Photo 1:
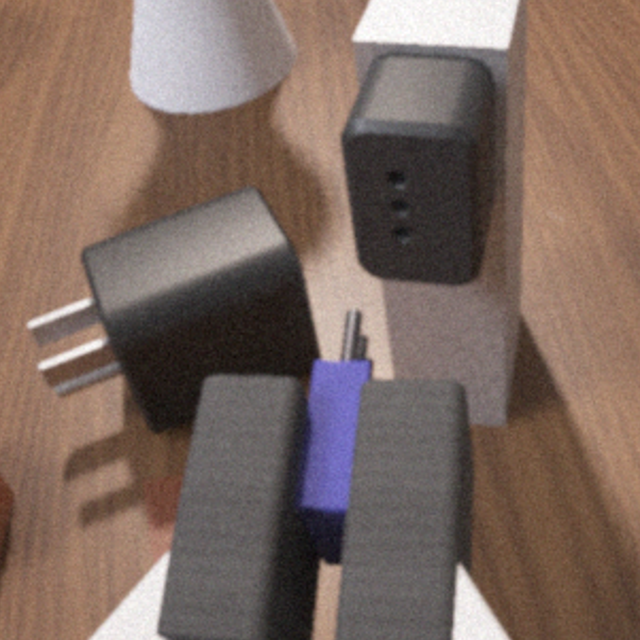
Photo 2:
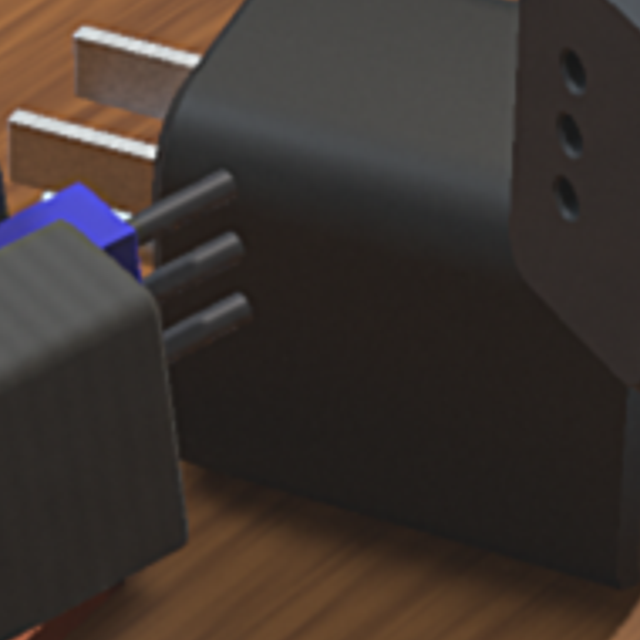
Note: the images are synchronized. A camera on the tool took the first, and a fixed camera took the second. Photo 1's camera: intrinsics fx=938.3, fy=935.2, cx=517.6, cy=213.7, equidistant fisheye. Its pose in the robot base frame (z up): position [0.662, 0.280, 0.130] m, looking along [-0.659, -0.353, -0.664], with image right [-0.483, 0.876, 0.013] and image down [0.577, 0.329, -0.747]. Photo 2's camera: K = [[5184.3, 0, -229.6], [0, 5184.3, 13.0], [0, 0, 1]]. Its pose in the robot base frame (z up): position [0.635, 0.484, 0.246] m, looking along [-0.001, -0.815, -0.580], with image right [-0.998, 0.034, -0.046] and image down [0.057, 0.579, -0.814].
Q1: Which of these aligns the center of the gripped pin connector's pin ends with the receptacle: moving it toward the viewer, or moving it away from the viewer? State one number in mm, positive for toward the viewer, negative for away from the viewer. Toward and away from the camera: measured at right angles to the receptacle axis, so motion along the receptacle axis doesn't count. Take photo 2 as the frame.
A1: 0
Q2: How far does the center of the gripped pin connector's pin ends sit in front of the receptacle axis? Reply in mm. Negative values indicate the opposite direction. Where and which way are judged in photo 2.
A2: 0
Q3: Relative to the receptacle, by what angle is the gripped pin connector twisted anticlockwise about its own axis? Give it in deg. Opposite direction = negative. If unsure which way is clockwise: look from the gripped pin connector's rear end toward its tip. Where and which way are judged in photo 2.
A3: 1
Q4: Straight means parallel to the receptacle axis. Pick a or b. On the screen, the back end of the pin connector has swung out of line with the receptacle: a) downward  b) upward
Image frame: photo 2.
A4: a
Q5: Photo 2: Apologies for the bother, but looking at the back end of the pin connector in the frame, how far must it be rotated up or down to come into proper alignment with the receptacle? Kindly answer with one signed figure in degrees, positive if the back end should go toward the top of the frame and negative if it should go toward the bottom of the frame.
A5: +8°
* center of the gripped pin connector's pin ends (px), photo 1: [360, 338]
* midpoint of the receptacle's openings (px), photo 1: [399, 207]
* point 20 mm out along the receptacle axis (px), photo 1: [368, 312]
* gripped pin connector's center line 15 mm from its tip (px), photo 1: [348, 446]
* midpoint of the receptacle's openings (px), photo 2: [569, 135]
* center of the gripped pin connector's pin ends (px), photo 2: [235, 246]
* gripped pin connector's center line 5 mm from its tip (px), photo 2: [170, 280]
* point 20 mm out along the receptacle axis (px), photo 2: [297, 226]
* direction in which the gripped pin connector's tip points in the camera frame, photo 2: [0.85, -0.41, 0.33]
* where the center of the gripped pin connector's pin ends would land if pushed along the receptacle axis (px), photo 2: [568, 134]
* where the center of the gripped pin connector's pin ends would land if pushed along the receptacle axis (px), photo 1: [399, 207]
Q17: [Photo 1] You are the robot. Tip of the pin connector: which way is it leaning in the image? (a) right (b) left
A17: b
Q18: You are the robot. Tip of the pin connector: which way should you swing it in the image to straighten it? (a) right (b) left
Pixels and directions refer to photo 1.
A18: a
